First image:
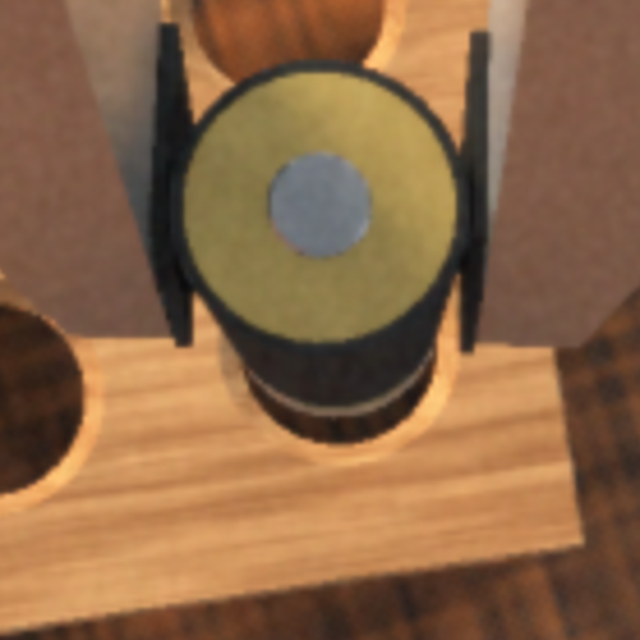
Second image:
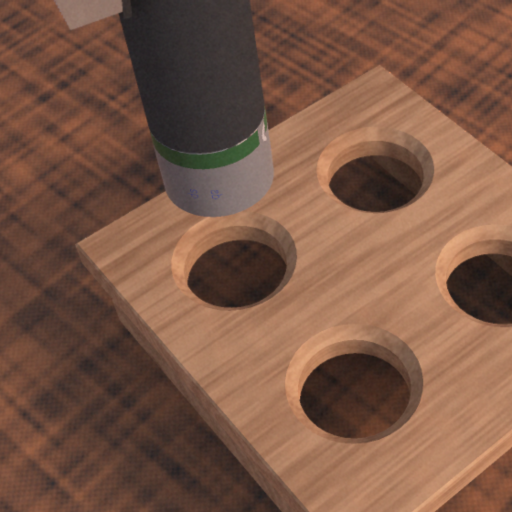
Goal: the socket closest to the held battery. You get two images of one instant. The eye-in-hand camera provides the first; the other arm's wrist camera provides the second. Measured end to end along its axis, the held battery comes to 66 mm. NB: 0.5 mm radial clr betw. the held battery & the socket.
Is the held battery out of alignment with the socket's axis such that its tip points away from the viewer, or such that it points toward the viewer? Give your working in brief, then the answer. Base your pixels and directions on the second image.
If it were straight, the held battery would be seen about 43° from end-on
It's seen about 45° from end-on
Its top leans 45 - 43 = 2° away from the viewer, so its tip points toward the viewer
Final answer: toward
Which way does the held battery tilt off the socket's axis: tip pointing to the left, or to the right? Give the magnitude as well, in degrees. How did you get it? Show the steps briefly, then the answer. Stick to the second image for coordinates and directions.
Tip at (219, 177)
30 mm back along its center line: (189, 31)
If it were straight, that would be at (192, 36)
The difference has a component of 1.9 px to the left
At about 7.03 px/mm, that's 1.9 / 7.03 = 0.3 mm
Its top leans asin(0.3 / 30) = 1° that way, so its tip points to the right
Final answer: 1° right
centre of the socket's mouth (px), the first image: (339, 345)
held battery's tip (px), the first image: (335, 313)
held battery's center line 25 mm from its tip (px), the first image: (330, 281)
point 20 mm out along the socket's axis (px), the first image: (336, 317)
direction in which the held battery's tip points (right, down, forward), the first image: [-0.03, 0.01, 1.00]
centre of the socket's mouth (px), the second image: (234, 258)
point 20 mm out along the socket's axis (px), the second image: (220, 186)
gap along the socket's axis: 22.1 mm
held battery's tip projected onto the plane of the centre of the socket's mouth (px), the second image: (234, 258)
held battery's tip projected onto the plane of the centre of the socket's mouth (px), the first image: (337, 344)
